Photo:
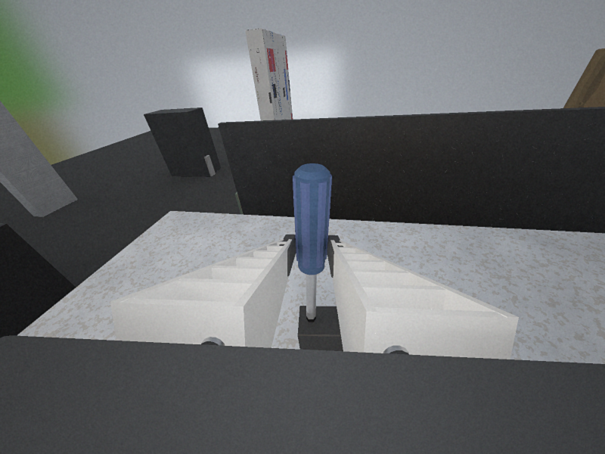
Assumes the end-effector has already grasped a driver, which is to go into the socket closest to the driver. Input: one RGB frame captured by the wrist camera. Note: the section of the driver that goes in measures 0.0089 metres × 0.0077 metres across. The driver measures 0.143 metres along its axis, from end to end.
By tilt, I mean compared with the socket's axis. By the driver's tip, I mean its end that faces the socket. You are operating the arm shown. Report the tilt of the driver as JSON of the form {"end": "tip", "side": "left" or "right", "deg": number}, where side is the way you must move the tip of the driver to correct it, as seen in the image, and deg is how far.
{"end": "tip", "side": "right", "deg": 3}

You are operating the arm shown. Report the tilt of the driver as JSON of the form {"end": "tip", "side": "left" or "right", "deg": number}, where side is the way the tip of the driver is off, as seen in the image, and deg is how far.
{"end": "tip", "side": "left", "deg": 3}

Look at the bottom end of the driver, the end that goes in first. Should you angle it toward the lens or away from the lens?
away

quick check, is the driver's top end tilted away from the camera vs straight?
yes

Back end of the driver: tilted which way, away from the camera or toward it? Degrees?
Away from the camera, 2°
